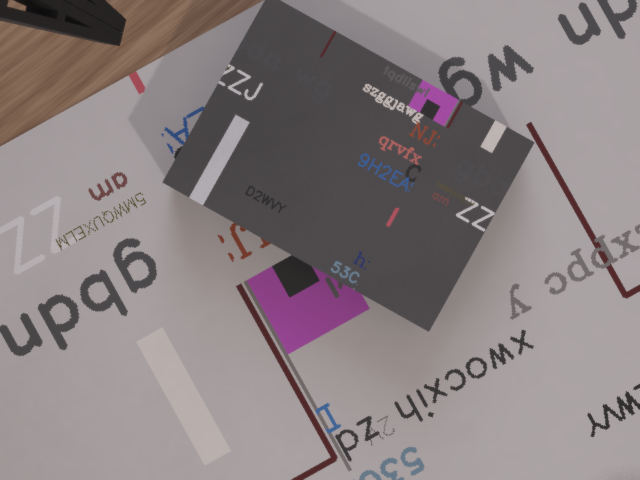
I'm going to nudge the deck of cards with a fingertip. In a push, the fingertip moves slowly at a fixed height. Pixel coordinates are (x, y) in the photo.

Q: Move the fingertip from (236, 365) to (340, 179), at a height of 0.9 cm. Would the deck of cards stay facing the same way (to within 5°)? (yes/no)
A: yes
